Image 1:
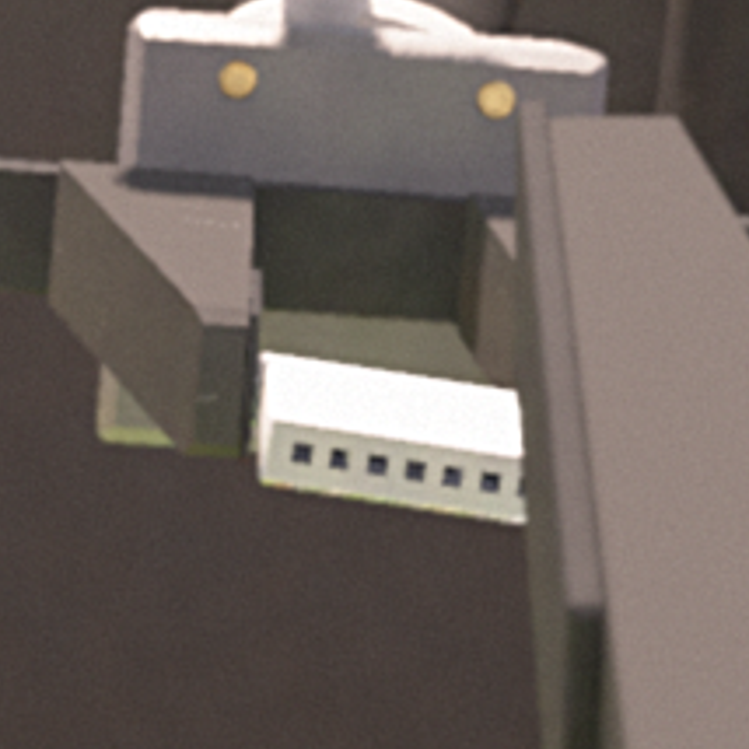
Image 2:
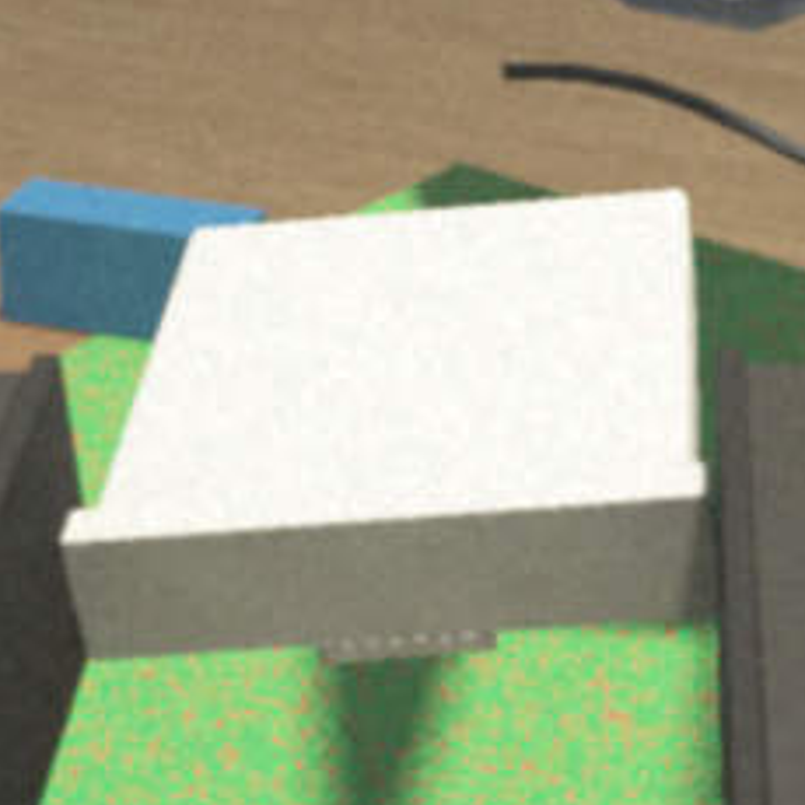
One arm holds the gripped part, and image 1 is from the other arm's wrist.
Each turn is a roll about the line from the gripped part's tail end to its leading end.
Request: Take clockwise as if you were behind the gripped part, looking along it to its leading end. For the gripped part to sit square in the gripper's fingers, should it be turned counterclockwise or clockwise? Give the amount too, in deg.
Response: 5° clockwise
